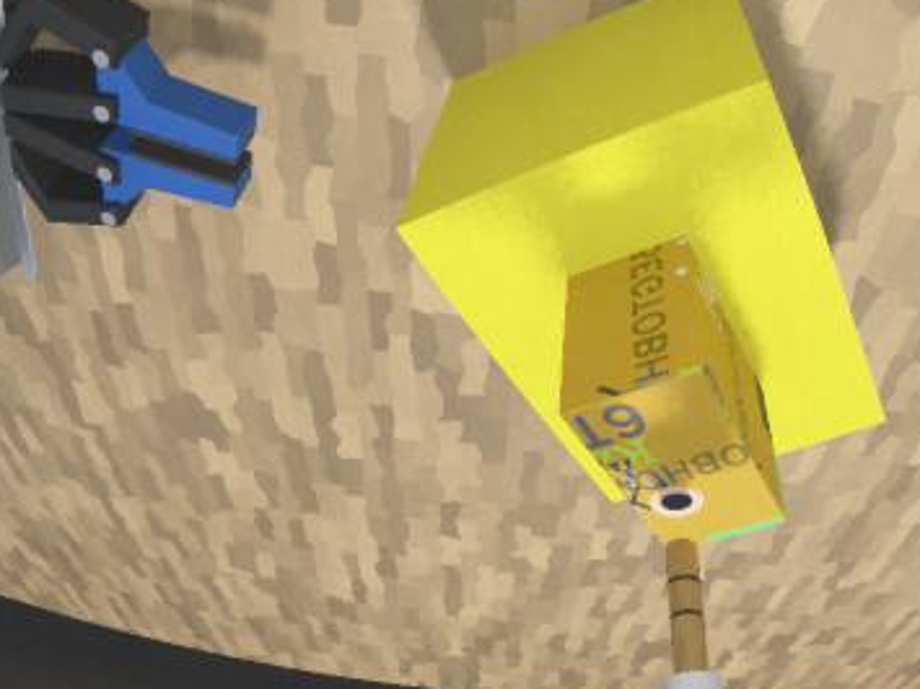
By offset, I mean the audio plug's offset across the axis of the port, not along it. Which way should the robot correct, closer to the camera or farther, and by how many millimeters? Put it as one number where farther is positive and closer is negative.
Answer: -1.9 mm
